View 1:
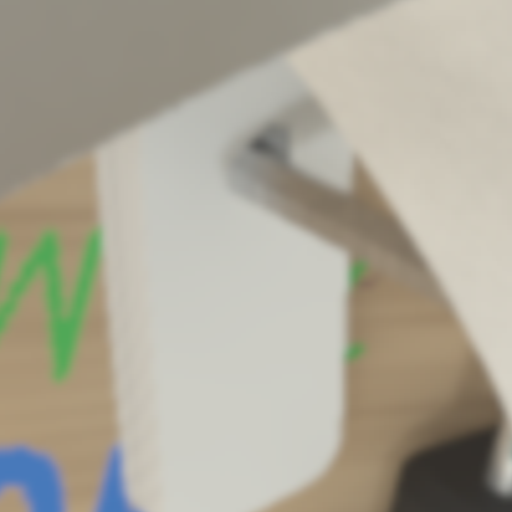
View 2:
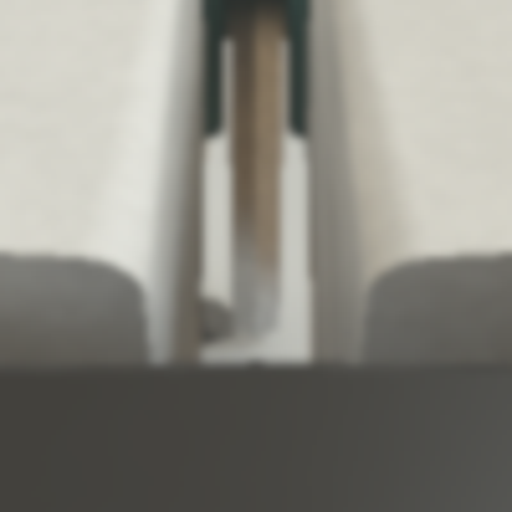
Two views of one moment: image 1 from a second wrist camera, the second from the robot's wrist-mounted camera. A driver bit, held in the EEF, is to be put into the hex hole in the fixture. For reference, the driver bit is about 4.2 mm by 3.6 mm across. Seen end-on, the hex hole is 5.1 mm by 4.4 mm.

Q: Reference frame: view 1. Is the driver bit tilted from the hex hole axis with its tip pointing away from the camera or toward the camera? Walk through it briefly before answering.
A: If it were straight, the driver bit would be seen about 46° from end-on
It's seen about 51° from end-on
Its rear end leans 51 - 46 = 5° away from the camera, so its tip points toward the camera
=> Toward

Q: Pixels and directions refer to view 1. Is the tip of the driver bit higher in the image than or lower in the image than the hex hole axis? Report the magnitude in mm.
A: Lower, 2.2 mm

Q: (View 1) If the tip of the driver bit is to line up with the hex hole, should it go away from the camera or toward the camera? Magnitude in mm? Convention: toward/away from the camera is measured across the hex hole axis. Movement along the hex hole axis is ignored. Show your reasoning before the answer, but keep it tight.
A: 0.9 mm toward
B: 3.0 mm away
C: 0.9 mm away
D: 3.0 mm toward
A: View 1: tip at (243, 168), hex hole at (270, 151)
View 2: tip at (255, 319), hex hole at (206, 320)
Let g be the gap along the axis, d the offset away from view 1's camera, and s the offset downward in view 1
s ≈ 2.2 mm
In view 1 it looks -1.1 mm out along the axis: 0.72 g + 0.69 d - 0.01 s = -1.1
In view 2 it looks 3.7 mm across the axis (right is positive): -0.76 d + 0.65 s = 3.7
Solving: g = 1.4 mm, d = -3.0 mm
=> B
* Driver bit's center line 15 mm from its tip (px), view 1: (388, 244)
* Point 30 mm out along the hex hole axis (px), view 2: (246, 69)
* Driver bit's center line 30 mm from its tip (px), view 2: (255, 59)
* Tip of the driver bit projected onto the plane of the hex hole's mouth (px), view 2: (254, 329)
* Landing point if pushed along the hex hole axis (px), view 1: (232, 161)
